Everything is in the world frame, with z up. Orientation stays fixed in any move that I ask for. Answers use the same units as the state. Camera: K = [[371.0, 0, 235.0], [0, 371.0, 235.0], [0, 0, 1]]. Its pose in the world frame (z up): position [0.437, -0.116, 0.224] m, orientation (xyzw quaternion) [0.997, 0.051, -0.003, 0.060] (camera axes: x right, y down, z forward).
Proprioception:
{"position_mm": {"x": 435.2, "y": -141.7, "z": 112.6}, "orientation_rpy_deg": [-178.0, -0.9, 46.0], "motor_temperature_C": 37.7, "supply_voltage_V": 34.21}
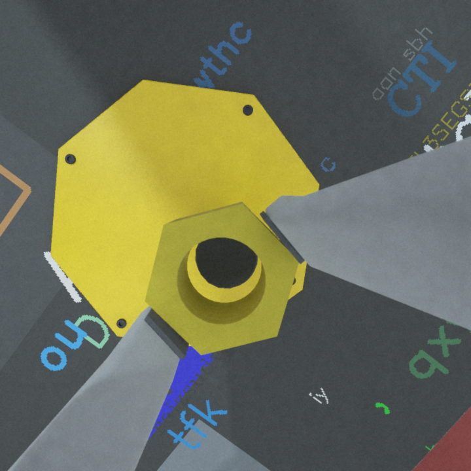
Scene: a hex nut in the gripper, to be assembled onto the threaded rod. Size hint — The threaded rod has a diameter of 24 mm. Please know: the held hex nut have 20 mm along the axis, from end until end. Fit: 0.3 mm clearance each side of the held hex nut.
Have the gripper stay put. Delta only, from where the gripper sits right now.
{"x": 0.0, "y": 0.0, "z": 0.0}
